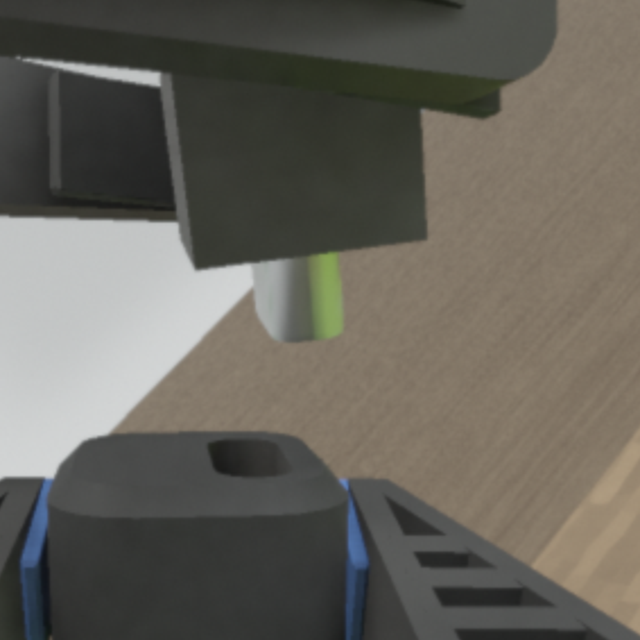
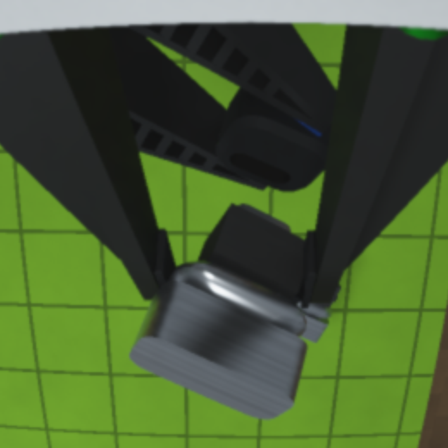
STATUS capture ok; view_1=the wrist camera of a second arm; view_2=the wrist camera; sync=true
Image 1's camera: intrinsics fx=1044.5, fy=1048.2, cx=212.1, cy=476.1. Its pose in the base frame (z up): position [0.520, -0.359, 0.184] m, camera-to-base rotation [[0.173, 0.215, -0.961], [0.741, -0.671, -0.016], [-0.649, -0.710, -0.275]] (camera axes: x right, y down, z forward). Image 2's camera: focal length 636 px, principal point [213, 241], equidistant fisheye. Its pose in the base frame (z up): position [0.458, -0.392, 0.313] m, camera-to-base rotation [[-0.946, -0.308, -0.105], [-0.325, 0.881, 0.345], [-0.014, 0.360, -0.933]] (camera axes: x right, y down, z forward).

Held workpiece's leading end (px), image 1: [298, 323]
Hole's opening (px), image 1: [247, 456]
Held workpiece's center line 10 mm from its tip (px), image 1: [287, 205]
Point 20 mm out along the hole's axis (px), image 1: [248, 211]
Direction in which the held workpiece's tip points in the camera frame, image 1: [0.12, 0.94, 0.33]
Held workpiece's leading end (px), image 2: [263, 220]
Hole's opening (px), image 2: [260, 168]
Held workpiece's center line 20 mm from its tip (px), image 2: [242, 283]
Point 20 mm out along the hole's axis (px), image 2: [244, 236]
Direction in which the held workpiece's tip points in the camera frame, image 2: [0.28, -0.75, 0.60]
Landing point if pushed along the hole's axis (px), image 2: [270, 185]
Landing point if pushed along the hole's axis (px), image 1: [296, 443]
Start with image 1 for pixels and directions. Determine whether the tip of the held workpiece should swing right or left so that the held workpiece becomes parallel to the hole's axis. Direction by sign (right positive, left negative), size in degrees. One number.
-6
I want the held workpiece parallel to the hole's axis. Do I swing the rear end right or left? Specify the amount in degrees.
Right, 6°
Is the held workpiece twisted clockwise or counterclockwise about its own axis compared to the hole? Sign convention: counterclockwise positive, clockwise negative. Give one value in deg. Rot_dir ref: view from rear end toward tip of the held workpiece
1
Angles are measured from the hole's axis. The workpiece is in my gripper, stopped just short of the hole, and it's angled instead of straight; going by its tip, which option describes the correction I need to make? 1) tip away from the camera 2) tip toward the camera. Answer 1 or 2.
2
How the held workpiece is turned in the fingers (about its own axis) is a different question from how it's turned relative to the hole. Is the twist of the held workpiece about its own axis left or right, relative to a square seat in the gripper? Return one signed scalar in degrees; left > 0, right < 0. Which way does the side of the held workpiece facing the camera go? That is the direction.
25
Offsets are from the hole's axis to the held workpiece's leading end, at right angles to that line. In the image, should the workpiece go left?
Yes
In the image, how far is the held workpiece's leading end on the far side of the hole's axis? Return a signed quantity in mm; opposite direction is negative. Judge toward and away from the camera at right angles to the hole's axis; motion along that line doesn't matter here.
6
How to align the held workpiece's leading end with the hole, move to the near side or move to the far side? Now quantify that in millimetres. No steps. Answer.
Near side, 6 mm
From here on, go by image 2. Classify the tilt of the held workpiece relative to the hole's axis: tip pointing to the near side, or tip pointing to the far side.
Far side
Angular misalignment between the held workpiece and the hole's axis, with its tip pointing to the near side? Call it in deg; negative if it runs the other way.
-9
